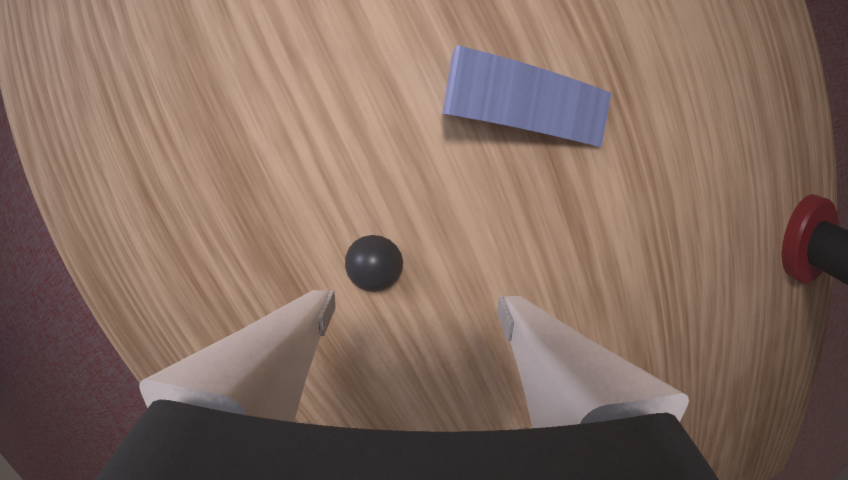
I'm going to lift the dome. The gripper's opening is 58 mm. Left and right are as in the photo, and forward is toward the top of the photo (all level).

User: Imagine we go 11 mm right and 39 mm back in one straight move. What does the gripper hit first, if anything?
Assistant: Nothing
